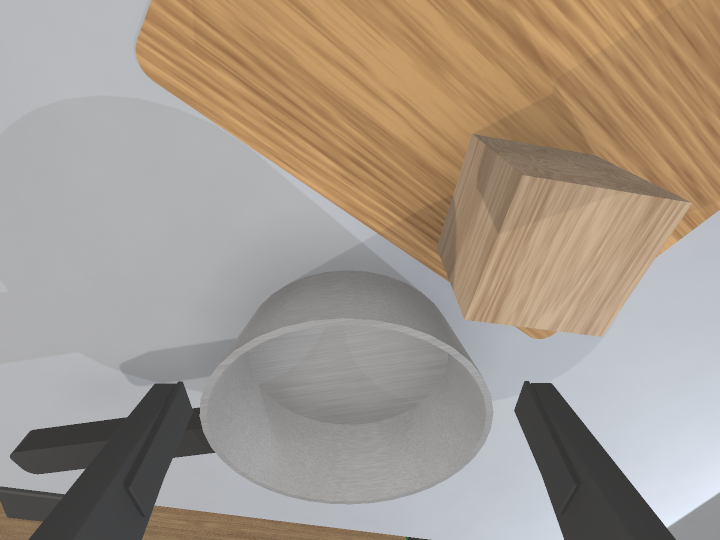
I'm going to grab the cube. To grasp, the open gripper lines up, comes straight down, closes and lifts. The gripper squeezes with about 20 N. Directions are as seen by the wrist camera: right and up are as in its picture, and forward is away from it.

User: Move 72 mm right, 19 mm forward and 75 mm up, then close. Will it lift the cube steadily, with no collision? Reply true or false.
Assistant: true

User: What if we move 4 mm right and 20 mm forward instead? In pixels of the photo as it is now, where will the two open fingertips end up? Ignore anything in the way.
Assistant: (226, 378) and (507, 377)

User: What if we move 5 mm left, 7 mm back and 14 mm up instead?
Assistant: (162, 355) and (513, 355)
